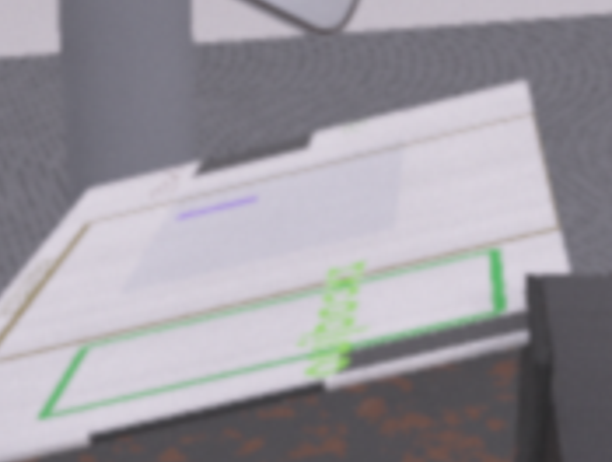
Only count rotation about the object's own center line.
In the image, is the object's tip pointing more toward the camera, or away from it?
away
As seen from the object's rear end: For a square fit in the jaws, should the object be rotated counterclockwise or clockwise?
clockwise
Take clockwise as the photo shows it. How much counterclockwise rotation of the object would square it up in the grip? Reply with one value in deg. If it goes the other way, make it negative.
-15.6
